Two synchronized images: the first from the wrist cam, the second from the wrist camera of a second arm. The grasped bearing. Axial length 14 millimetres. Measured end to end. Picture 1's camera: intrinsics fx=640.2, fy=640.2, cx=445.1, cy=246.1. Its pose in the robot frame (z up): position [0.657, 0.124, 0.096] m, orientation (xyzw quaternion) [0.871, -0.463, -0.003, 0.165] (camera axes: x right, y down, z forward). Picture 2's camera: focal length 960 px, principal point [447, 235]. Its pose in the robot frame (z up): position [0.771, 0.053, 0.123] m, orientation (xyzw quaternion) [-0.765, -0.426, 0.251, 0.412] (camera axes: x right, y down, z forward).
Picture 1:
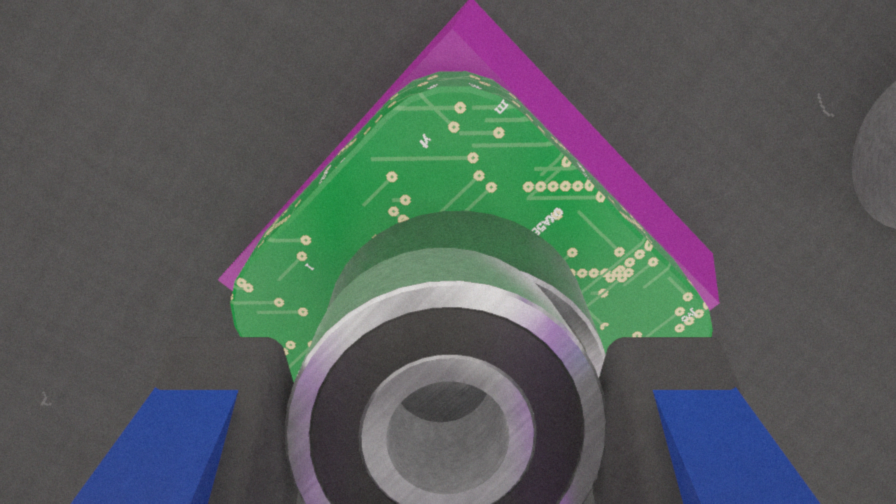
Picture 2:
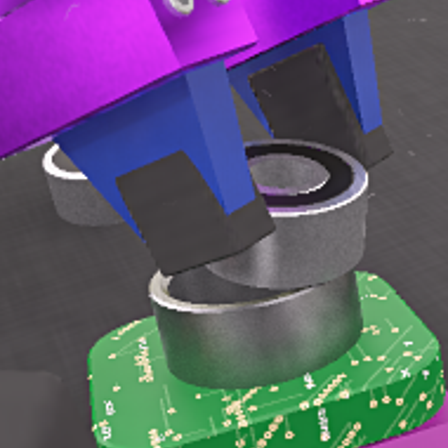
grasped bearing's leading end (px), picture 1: [441, 376]
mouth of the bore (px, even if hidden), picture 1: [458, 396]
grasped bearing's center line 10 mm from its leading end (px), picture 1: [446, 419]
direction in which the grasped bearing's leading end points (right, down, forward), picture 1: [-0.05, -0.21, 0.98]
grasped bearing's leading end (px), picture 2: [281, 244]
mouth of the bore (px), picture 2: [251, 265]
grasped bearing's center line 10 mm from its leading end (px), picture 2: [281, 192]
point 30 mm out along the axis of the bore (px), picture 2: [218, 98]
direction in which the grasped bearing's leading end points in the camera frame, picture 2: [-0.09, 0.87, 0.48]
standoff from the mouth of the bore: 3.5 mm
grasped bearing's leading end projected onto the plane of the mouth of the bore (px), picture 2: [284, 262]
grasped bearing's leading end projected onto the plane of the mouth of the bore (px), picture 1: [441, 357]

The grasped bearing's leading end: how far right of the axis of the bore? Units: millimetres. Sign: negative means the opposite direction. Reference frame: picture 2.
5.7

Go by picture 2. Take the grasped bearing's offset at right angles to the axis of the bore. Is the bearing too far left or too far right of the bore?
right

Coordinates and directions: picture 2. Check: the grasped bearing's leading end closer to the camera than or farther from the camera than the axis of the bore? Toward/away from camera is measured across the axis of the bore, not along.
closer

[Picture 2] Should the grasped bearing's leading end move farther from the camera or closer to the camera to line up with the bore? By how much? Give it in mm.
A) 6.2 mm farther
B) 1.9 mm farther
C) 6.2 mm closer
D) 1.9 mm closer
B

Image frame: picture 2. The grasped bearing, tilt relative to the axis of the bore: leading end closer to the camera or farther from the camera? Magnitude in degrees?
10° farther

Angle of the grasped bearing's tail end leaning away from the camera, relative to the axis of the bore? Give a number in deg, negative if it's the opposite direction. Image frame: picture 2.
-10

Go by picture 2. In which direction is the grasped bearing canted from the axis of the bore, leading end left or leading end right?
left

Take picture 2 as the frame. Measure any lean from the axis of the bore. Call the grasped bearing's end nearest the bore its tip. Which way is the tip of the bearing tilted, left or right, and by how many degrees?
Left, 9 degrees
